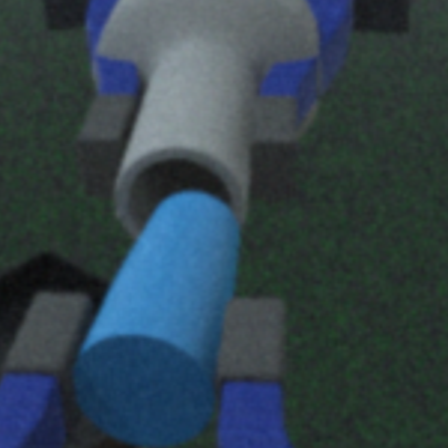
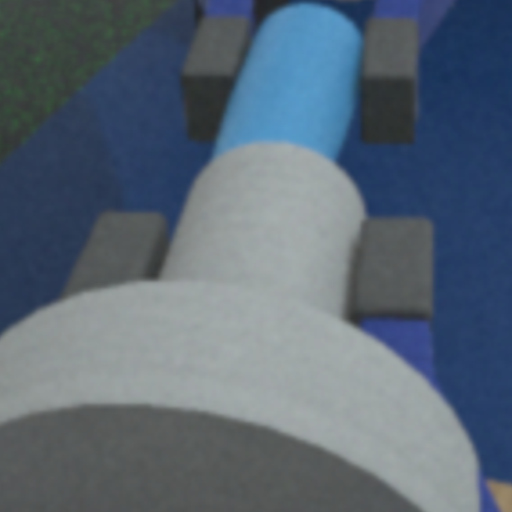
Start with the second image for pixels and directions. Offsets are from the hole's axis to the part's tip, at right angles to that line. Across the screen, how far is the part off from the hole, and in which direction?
3 mm to the left

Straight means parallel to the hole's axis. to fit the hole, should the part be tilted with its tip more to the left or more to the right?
right

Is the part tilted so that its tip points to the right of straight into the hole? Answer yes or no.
no

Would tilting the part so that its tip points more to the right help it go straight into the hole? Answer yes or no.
yes

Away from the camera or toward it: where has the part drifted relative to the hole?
Away from it

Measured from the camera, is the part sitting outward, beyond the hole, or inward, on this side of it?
Outward

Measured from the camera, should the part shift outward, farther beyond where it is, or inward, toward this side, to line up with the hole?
Inward

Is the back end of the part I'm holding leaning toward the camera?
Yes.

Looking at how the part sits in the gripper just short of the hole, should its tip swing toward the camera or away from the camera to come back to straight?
Its tip should swing 5° toward the camera.
